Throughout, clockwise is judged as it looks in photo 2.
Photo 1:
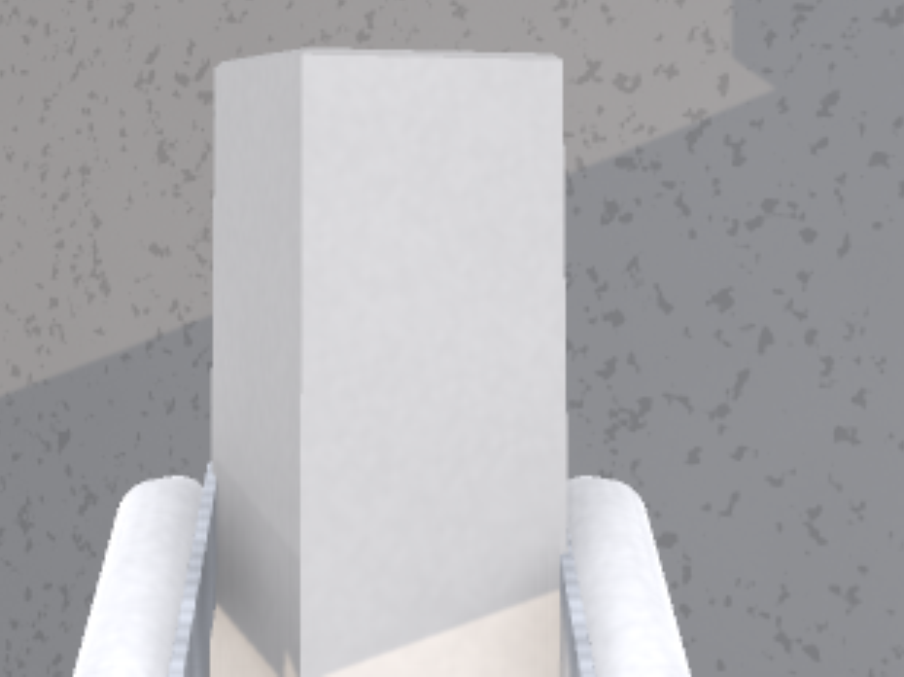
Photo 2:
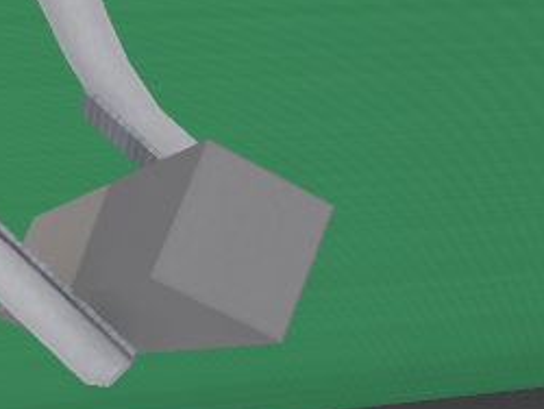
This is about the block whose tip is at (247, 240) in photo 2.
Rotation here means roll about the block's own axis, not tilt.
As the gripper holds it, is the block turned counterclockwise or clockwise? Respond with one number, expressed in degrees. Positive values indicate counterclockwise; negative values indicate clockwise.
23
